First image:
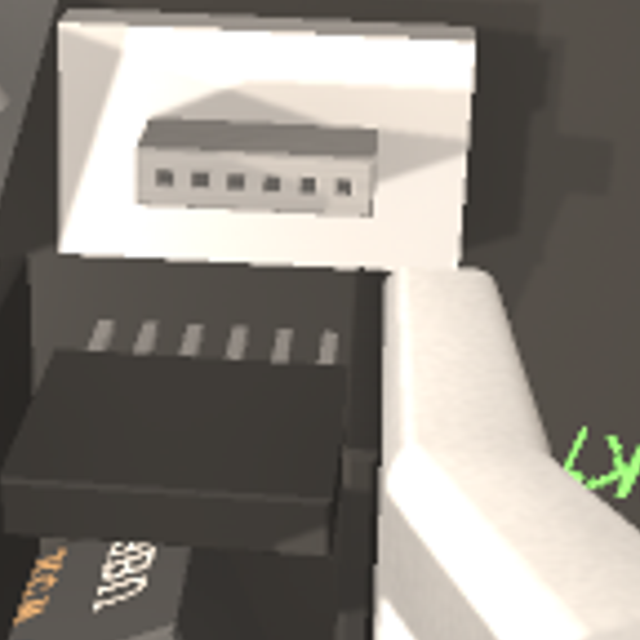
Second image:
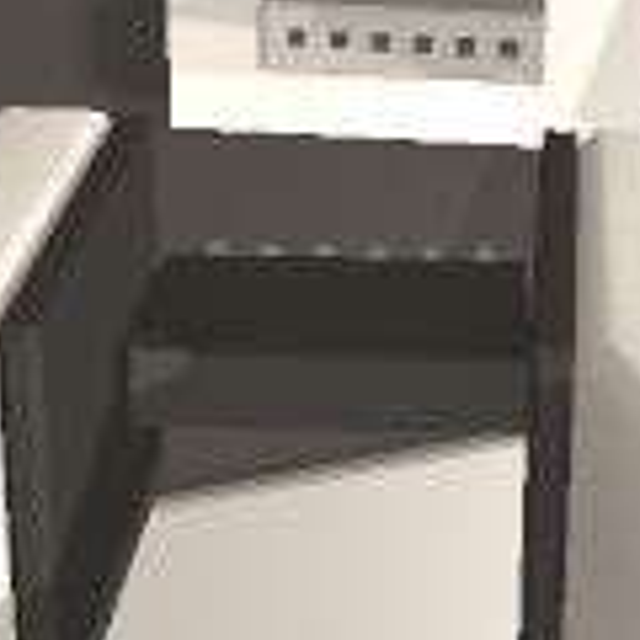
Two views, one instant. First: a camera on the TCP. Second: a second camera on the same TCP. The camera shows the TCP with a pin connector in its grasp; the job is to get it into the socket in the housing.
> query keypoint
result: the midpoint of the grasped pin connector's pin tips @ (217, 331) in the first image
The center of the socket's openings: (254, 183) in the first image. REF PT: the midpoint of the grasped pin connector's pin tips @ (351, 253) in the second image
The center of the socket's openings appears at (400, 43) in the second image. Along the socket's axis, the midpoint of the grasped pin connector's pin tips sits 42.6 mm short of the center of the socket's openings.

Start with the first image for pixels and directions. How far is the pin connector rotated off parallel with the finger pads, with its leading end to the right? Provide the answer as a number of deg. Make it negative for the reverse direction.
3
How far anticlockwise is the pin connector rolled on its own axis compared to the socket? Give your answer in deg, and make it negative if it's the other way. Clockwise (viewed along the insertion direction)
1
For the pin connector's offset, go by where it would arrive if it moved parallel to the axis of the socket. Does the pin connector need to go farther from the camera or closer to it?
Farther from the camera, by 1.0 mm.
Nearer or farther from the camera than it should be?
nearer
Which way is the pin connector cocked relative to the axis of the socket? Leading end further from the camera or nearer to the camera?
nearer
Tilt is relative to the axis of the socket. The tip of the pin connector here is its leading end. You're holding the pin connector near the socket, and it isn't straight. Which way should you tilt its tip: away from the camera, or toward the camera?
away
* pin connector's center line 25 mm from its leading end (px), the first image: (168, 504)
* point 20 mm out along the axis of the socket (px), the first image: (239, 249)
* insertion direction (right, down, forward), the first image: [0.07, -0.41, 0.91]
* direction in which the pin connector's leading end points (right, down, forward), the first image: [0.11, -0.50, 0.86]
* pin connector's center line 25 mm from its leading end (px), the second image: (330, 381)
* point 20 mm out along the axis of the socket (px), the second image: (380, 124)
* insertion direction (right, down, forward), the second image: [0.07, -0.41, 0.91]
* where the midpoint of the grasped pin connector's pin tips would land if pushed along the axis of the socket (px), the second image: (400, 56)
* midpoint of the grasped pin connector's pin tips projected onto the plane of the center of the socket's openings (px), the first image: (254, 173)
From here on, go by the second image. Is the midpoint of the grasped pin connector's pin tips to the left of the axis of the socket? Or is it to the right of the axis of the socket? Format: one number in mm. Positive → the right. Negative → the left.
0.3
